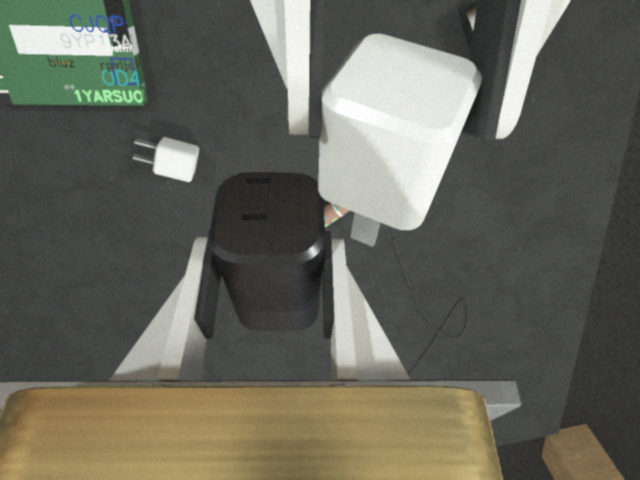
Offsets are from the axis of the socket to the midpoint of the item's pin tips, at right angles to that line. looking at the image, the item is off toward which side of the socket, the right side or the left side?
the right side
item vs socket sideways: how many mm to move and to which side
31.5 mm, left
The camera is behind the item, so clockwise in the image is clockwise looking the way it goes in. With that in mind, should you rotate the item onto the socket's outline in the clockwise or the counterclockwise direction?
Rotate it in the counterclockwise direction.
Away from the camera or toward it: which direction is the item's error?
Toward the camera.
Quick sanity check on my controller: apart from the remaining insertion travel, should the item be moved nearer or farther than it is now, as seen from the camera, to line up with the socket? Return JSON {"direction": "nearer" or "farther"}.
{"direction": "farther"}
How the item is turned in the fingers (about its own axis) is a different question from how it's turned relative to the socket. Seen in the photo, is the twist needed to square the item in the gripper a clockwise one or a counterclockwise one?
It's a counterclockwise twist.
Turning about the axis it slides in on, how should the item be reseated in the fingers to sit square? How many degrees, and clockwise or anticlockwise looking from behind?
26 degrees anticlockwise
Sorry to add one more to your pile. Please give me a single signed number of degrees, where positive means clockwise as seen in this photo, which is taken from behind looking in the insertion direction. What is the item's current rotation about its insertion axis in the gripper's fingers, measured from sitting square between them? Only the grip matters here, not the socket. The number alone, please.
26
